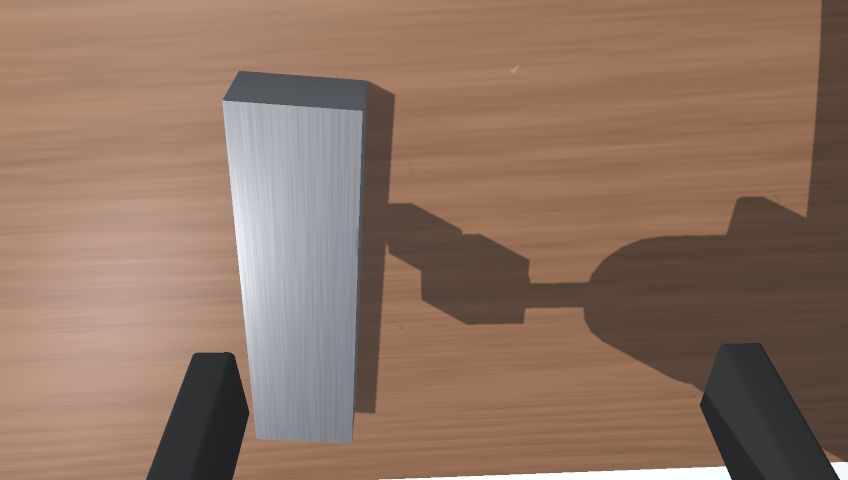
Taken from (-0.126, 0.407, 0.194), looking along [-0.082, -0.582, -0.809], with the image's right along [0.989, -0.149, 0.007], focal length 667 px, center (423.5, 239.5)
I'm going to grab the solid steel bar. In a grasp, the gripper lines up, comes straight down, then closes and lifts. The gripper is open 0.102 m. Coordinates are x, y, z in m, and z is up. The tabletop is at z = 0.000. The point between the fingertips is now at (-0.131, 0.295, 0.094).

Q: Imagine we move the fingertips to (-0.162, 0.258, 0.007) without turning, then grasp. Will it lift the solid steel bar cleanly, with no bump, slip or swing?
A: Yes.

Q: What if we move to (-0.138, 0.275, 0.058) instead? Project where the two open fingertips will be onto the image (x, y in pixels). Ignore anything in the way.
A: (265, 337) and (628, 331)

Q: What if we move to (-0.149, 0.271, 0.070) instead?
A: (223, 383) and (598, 377)

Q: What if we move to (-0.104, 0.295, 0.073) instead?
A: (368, 307) and (792, 300)

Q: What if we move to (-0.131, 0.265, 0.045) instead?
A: (307, 328) and (642, 322)
